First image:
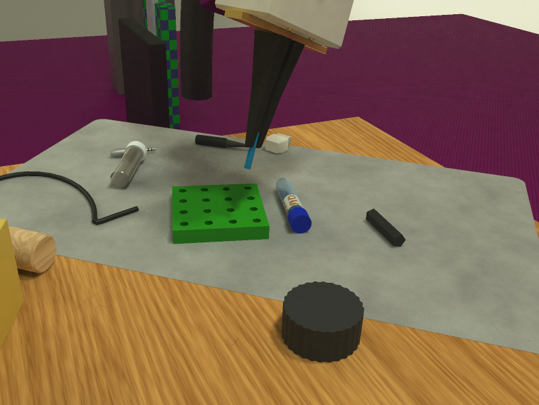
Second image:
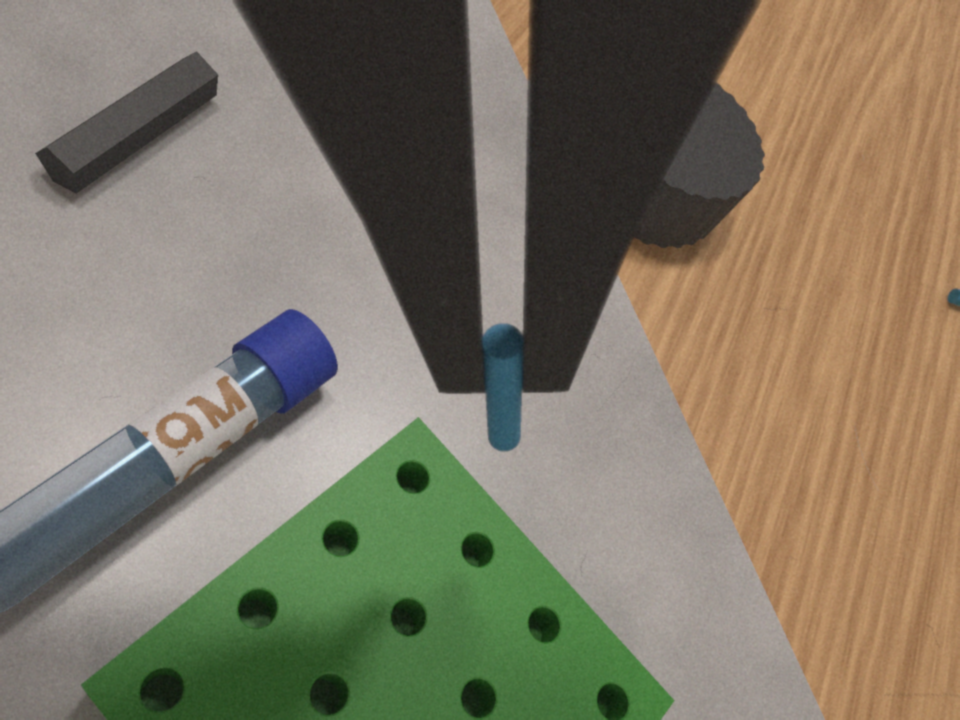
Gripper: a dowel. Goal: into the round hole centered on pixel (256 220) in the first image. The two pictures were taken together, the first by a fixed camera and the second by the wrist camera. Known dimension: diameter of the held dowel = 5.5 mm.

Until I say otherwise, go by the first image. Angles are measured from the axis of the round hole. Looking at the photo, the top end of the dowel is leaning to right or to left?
right
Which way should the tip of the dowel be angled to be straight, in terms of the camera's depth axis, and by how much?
Away from the camera, 16.8°
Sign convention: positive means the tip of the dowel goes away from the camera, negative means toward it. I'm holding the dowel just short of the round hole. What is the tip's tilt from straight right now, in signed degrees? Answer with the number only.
-16.8
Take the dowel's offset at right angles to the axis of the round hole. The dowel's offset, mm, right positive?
-9.2 mm
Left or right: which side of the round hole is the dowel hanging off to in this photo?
left
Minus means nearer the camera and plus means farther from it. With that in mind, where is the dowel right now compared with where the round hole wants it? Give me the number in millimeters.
+3.3 mm
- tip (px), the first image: x=247, y=168
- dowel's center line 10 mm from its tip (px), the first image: x=250, y=157
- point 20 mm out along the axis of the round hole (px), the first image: x=257, y=200
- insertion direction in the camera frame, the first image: [-0.04, 0.88, 0.47]
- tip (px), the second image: x=504, y=436
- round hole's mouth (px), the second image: x=413, y=476
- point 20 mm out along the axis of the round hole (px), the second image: x=439, y=443
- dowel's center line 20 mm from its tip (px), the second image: x=503, y=382
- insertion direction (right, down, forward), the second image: [-0.33, 0.45, 0.83]
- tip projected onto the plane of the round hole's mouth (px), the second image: x=425, y=519
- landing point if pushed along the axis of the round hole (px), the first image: x=246, y=218
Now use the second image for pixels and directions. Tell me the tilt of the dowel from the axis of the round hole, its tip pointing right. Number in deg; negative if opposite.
20.9
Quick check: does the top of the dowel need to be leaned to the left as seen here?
No.
